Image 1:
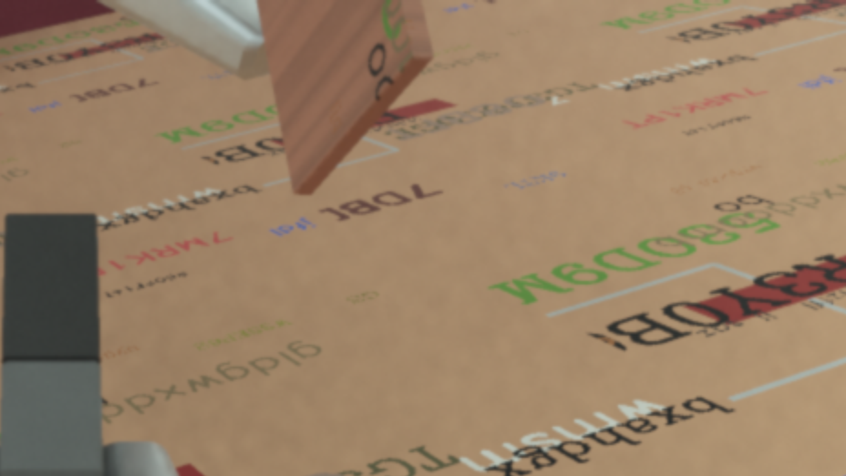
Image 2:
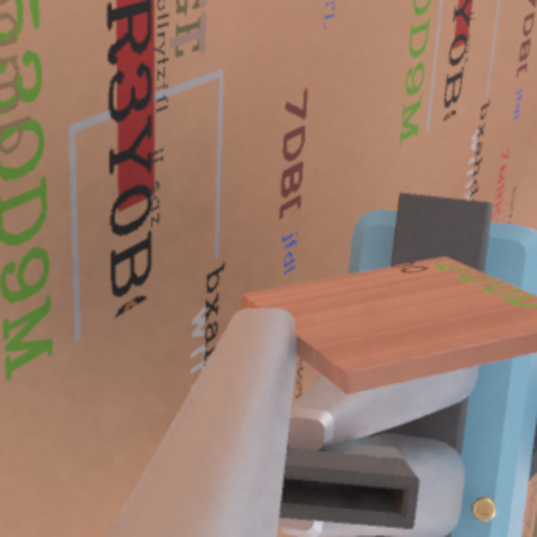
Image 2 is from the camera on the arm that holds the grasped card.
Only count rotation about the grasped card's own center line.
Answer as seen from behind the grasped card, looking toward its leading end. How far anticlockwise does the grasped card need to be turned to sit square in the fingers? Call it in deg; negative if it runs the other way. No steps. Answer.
-3.6

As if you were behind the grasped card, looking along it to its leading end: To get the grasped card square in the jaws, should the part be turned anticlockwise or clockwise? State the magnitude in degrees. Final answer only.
clockwise, 3.6°

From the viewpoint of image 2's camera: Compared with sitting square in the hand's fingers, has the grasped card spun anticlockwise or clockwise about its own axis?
anticlockwise

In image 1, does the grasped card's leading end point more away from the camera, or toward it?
toward
